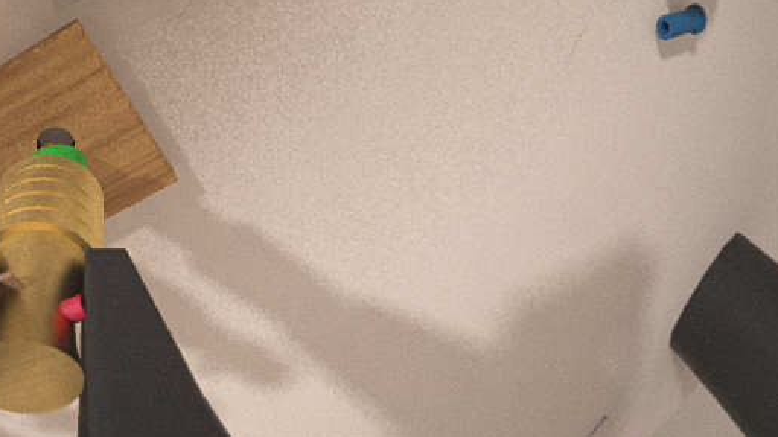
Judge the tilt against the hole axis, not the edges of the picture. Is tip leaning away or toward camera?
toward
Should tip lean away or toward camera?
away
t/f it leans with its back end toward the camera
false
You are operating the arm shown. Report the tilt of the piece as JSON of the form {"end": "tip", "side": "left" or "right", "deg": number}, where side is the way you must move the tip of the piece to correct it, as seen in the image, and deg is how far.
{"end": "tip", "side": "left", "deg": 2}
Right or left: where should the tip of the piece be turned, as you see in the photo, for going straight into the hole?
left
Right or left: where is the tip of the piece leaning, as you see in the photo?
right
